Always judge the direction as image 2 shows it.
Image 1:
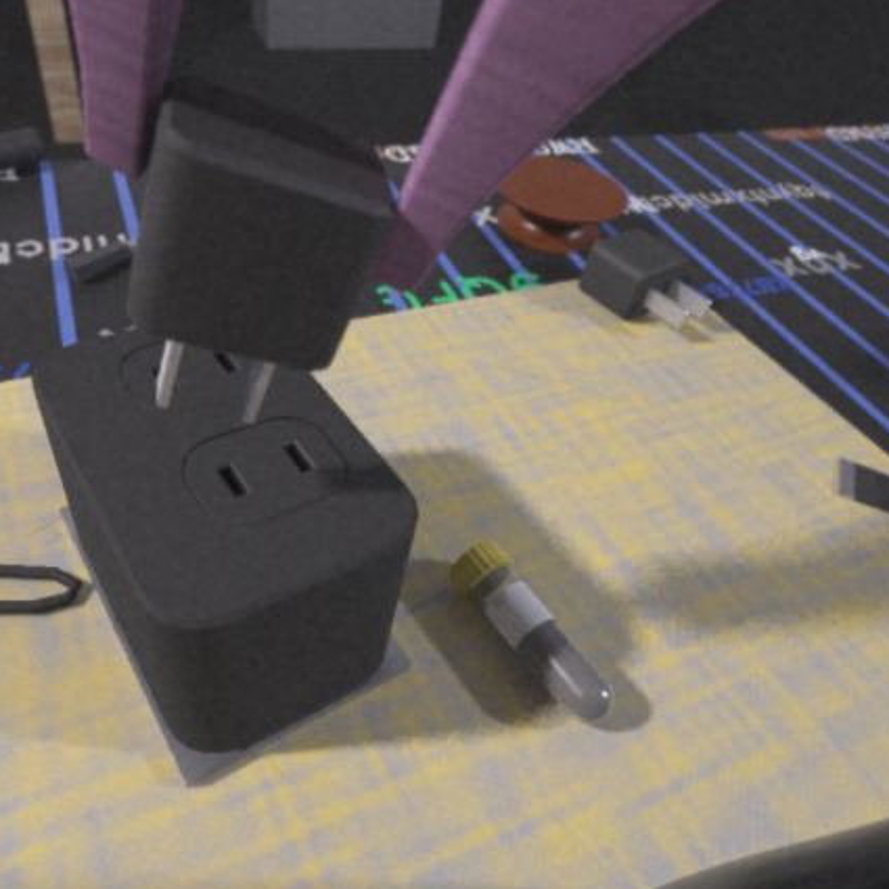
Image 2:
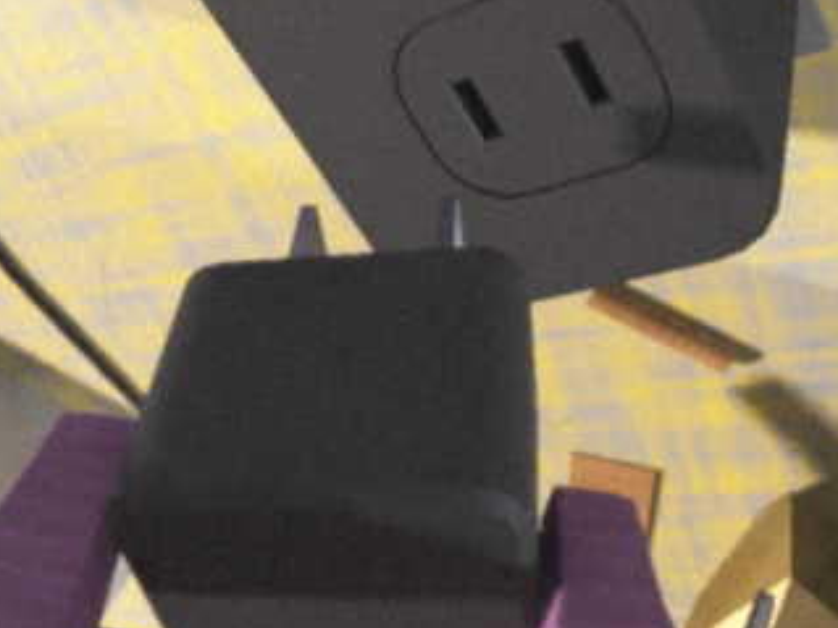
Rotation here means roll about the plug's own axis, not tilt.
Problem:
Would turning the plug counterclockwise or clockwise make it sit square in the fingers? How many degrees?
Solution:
Clockwise, 15 degrees
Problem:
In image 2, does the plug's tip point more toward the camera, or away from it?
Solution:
Away
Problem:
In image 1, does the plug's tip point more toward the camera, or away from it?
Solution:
Away
